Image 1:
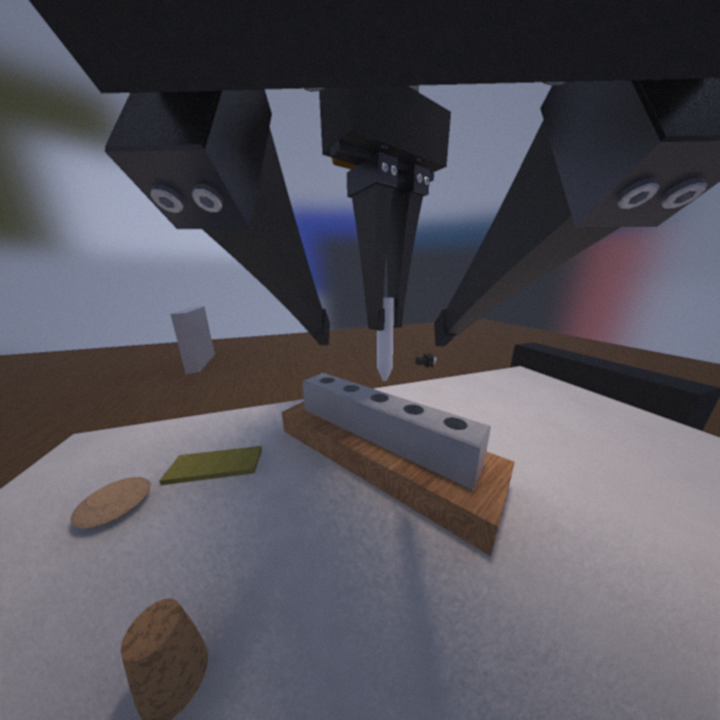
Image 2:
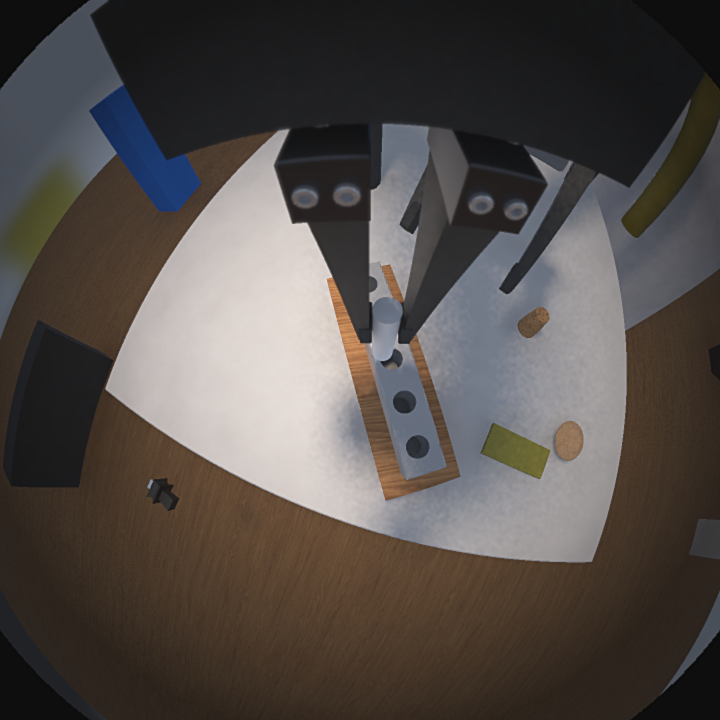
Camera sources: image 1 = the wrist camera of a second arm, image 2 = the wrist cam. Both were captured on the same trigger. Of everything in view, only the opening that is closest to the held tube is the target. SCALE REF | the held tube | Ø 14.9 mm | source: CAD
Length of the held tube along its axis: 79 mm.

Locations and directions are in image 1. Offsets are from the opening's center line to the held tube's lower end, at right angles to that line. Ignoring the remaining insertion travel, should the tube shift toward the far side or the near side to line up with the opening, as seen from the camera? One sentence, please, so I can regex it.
It should shift toward the near side.

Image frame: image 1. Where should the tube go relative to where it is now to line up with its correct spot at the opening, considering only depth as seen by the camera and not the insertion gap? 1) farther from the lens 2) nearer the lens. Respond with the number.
2

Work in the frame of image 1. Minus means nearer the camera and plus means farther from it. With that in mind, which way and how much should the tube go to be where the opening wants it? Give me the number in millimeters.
-7.9 mm

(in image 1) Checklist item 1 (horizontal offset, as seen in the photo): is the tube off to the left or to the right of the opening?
Right

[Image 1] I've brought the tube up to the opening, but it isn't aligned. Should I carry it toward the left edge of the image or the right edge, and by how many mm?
The left edge, 4.8 mm

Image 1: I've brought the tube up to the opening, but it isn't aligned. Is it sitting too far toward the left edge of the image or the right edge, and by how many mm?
The right edge, 4.8 mm
